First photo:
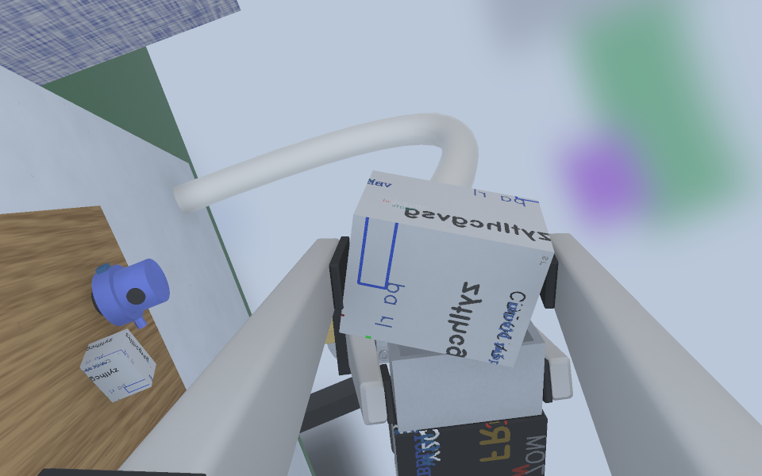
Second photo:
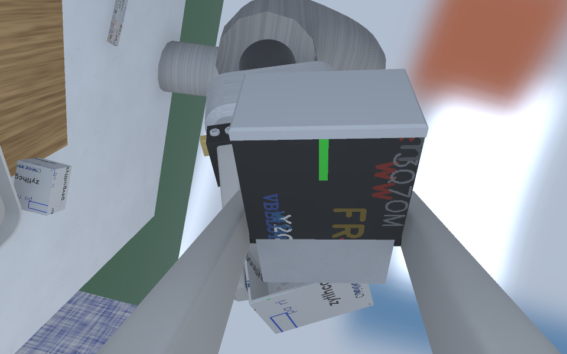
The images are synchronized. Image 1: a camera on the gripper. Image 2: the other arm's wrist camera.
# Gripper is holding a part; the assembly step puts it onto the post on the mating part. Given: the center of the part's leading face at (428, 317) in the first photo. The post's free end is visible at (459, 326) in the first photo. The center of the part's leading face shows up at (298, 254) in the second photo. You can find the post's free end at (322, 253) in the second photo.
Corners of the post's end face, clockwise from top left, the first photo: (384, 312), (515, 297), (545, 342), (391, 360)
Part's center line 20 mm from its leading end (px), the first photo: (443, 251)
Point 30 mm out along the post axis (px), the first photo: (456, 223)
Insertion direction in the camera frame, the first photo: [0.09, 0.92, 0.39]
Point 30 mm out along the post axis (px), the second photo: (322, 299)
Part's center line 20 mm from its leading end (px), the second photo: (310, 278)
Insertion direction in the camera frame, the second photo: [-0.06, -0.74, -0.67]
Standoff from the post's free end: 6.5 mm
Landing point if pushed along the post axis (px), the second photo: (297, 243)
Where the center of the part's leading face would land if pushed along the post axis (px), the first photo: (429, 338)

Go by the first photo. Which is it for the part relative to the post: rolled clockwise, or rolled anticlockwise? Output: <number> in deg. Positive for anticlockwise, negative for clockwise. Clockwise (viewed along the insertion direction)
-12.5

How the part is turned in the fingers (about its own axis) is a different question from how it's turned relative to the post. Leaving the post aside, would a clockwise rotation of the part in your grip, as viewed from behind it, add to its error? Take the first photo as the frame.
Yes

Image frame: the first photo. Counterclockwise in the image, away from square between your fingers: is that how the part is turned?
No

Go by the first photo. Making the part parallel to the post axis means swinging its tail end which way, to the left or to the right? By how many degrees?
13.1 degrees left

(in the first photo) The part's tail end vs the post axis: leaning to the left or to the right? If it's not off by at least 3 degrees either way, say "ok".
Right

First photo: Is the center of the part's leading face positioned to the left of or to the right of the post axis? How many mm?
7.9 mm left

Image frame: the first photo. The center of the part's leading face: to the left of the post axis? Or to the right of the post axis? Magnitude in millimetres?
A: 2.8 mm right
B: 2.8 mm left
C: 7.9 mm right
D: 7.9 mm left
D

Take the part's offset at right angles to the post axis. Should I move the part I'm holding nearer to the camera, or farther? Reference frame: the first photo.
I should move it farther.

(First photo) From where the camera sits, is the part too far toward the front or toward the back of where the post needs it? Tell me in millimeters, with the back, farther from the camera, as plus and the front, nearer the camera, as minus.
-5.5 mm

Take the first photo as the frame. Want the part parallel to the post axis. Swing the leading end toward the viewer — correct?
Yes

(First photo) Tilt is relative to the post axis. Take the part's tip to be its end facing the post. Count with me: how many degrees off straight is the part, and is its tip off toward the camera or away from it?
5.4 degrees, away from the camera.
